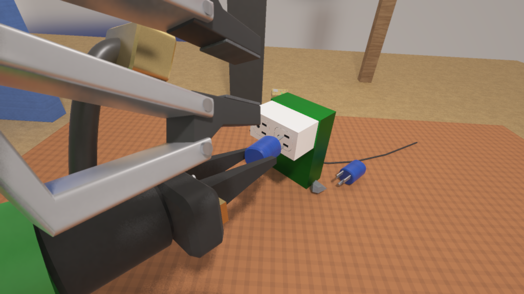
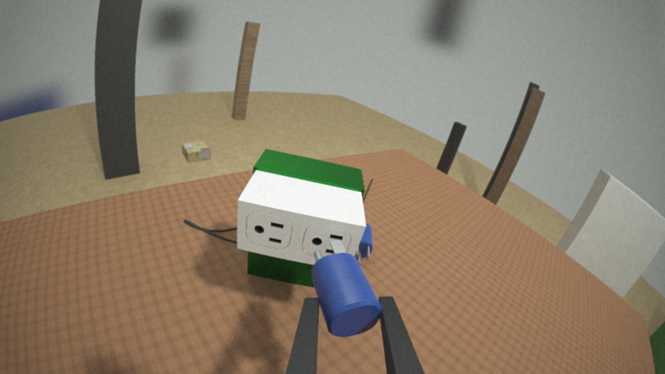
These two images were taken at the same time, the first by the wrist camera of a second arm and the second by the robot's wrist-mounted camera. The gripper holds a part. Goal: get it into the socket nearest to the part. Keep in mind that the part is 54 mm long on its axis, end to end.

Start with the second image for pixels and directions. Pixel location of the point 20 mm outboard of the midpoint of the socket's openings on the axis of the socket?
x=324, y=265

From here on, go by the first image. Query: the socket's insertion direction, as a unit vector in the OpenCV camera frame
[0.70, -0.38, 0.60]

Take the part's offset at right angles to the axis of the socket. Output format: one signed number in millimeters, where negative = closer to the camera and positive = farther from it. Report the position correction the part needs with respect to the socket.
1.9

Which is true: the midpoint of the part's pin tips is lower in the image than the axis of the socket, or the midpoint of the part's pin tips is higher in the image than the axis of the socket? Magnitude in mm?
Higher, 1.5 mm

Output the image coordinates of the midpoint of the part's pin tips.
x=277, y=140

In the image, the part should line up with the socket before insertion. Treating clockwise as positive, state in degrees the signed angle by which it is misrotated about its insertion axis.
-13°

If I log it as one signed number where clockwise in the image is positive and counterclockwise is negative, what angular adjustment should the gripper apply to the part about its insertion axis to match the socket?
13°

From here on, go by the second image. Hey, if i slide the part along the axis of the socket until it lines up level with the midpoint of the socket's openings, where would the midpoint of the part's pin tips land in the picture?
x=327, y=240

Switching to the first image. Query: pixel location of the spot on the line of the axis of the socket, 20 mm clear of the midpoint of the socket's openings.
x=271, y=145

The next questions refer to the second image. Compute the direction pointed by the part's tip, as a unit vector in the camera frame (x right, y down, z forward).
[-0.26, -0.41, 0.88]

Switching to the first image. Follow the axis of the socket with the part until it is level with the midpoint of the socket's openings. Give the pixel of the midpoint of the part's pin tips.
x=283, y=137

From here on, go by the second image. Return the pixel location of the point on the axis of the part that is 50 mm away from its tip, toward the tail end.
x=353, y=315

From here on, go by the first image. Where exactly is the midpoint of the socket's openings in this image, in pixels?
x=282, y=139

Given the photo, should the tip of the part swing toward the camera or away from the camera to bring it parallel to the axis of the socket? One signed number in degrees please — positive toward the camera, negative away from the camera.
16

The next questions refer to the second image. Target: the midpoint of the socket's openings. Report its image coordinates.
x=326, y=243

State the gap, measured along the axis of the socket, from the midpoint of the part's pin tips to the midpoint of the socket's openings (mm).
9.9 mm

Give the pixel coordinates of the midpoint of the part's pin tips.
x=326, y=251

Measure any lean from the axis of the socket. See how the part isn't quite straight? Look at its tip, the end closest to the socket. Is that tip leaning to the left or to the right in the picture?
Left

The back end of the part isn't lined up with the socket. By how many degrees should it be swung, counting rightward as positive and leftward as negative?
-16°

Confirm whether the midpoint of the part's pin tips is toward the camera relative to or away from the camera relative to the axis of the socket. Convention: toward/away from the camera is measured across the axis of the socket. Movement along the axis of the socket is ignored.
Toward
